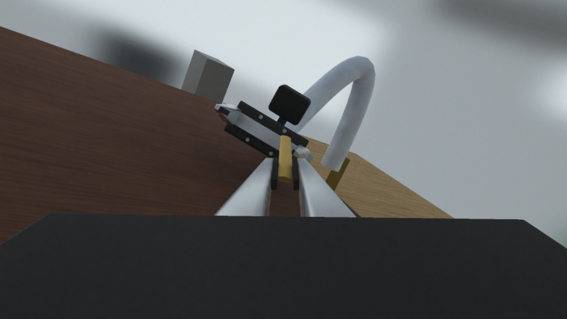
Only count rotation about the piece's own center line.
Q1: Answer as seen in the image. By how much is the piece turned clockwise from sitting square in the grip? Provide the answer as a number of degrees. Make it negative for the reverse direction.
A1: 14.9
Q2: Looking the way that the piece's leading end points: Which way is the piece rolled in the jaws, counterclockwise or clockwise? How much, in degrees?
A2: 14.9 degrees clockwise
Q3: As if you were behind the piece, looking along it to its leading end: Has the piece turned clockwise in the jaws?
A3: yes
